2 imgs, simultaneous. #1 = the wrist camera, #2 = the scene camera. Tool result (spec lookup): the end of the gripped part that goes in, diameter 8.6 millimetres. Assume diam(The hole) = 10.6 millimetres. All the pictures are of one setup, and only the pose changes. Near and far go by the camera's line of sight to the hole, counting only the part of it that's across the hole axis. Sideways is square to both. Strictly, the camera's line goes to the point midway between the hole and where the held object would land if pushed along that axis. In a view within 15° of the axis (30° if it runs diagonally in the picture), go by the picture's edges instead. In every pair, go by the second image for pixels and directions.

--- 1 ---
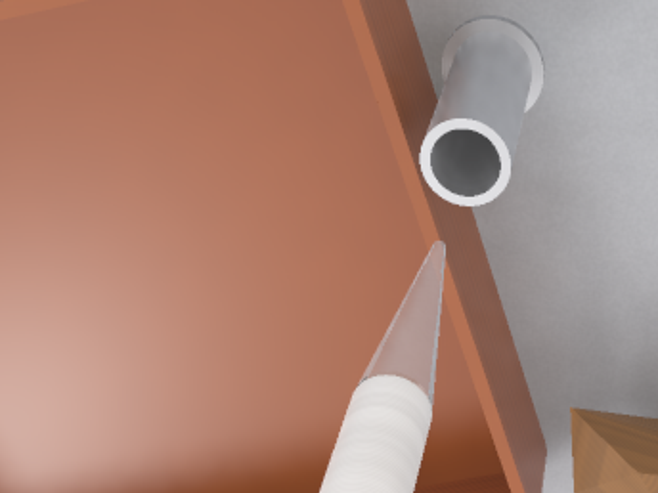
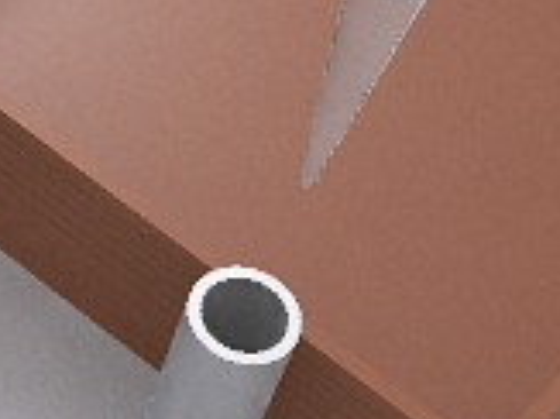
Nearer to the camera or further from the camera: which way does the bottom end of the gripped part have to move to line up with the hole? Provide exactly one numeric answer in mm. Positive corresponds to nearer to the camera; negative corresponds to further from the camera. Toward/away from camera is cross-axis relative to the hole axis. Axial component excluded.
-0.5
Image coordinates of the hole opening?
(244, 315)
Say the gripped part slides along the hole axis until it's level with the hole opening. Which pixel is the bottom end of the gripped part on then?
(248, 320)

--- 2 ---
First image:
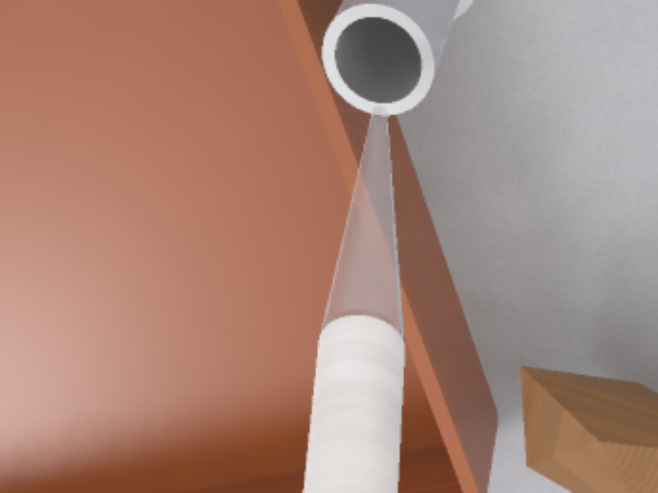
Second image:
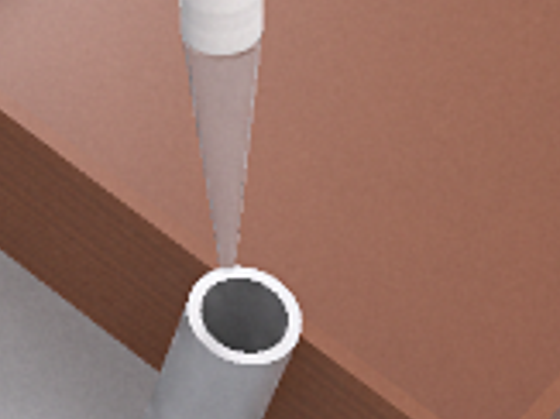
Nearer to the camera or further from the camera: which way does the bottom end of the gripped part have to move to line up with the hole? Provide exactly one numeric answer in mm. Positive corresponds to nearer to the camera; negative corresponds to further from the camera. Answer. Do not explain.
1.8
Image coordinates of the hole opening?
(244, 315)
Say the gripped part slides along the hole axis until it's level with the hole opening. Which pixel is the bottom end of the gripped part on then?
(218, 291)

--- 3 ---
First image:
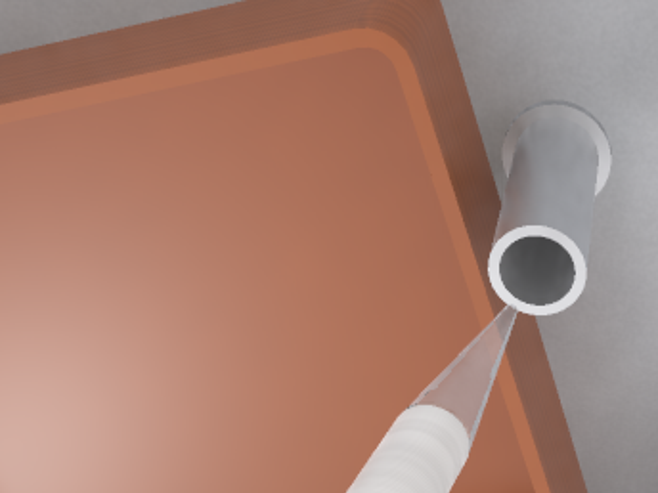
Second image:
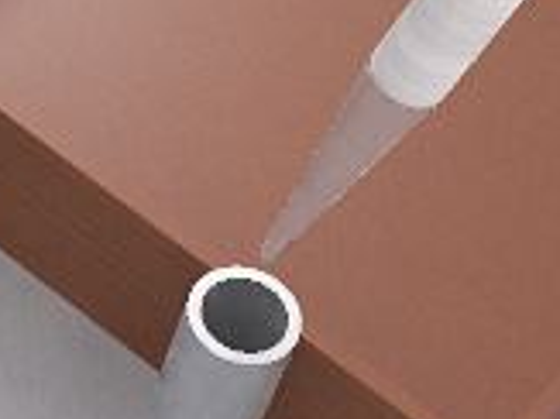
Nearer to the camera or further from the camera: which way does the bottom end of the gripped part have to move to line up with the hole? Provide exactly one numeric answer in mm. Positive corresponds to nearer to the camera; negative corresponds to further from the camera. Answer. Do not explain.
3.8
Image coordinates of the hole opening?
(244, 315)
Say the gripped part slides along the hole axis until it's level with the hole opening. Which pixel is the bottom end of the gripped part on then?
(251, 289)
